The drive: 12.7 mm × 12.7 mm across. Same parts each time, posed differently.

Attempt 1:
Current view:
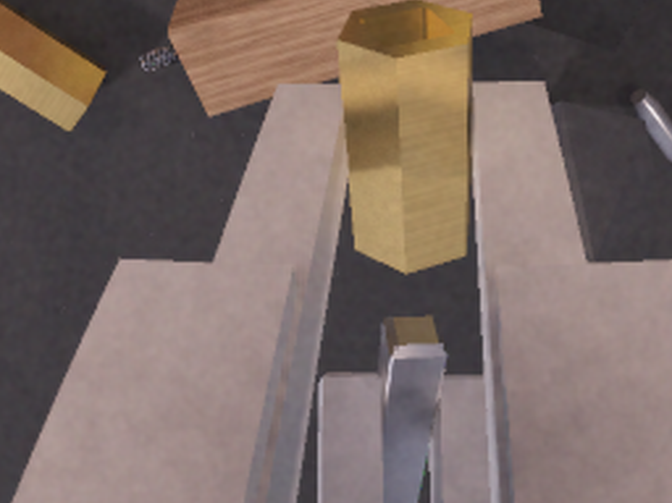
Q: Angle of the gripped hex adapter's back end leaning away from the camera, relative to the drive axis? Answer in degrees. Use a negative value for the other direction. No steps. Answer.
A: -2
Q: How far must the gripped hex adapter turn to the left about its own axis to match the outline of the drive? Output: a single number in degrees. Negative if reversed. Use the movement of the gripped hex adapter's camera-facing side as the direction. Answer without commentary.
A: 14
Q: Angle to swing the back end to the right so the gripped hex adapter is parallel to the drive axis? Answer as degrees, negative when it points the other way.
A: 8
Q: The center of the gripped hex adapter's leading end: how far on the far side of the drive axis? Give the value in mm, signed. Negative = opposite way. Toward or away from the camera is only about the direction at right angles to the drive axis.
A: 4.3
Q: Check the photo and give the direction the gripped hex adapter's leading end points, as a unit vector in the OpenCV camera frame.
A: [0.01, 0.88, 0.48]

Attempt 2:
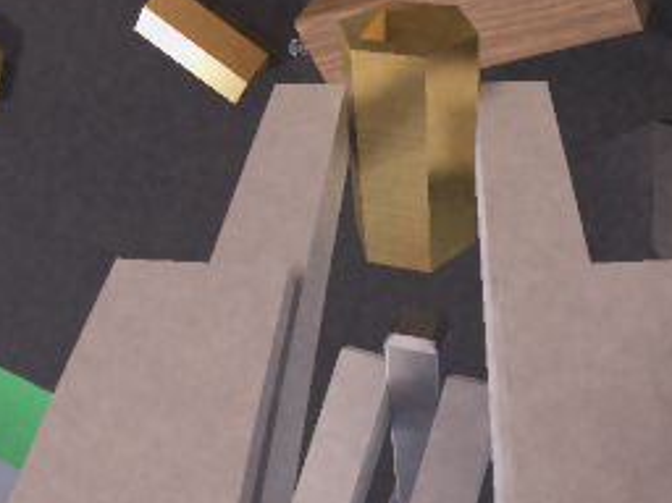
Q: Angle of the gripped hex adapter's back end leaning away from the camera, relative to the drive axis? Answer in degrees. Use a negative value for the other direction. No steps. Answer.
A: 0
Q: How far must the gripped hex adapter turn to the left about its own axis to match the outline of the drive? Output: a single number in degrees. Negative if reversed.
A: 0
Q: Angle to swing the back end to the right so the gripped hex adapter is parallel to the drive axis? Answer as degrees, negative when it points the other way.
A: 0
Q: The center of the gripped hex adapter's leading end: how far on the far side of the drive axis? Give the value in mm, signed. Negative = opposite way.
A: -0.1
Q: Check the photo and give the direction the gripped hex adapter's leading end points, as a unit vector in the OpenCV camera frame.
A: [0.02, 0.87, 0.48]

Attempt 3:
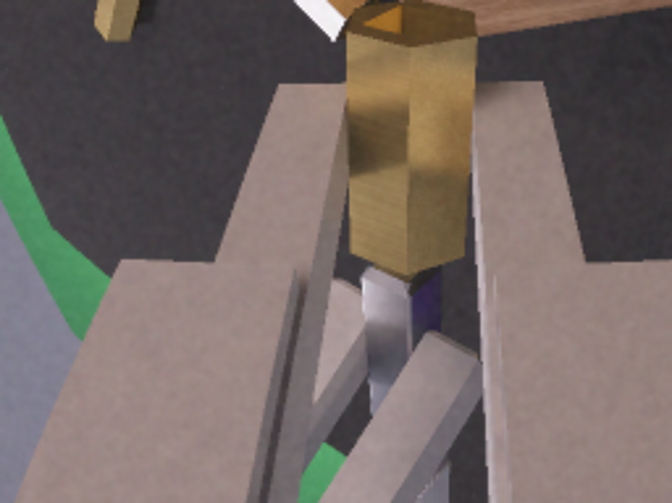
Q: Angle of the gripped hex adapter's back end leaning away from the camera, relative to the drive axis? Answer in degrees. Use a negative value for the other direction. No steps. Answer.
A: 3
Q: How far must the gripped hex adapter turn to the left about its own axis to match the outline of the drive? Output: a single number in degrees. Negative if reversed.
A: 3
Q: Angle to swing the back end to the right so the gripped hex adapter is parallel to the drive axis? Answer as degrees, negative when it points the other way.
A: -2
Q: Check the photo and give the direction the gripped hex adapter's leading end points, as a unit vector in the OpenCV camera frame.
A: [-0.03, 0.91, 0.42]

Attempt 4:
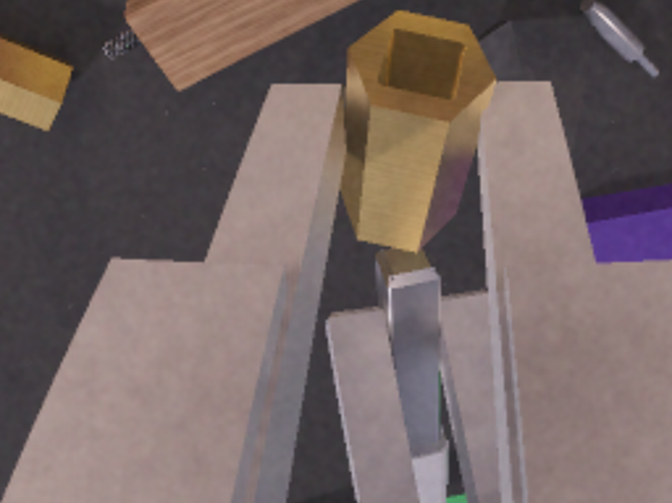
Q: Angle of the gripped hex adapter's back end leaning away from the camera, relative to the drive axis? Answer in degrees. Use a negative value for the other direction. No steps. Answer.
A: -20
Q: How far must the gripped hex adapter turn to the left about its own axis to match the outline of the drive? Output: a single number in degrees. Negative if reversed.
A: -26
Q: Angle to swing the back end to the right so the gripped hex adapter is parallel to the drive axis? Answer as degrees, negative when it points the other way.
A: -6
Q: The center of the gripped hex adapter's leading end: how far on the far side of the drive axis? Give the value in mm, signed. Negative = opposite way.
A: -0.3
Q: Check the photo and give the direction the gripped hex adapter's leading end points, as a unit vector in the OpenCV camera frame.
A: [-0.13, 0.62, 0.77]

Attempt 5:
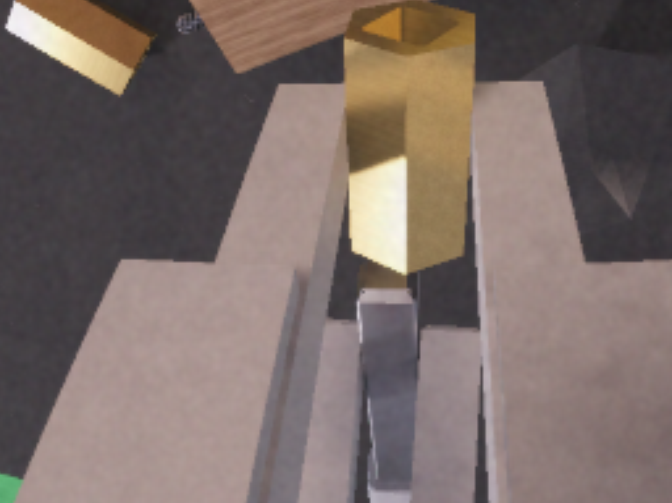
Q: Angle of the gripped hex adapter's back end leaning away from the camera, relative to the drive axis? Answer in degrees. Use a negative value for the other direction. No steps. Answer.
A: 0
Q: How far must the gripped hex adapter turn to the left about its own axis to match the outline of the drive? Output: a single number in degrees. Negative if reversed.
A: -32
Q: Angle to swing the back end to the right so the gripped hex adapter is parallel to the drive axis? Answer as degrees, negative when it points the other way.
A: -2
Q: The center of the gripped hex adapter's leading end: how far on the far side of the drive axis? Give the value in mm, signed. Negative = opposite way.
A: 0.6
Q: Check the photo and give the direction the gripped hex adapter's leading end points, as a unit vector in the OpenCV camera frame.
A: [-0.02, 0.88, 0.47]
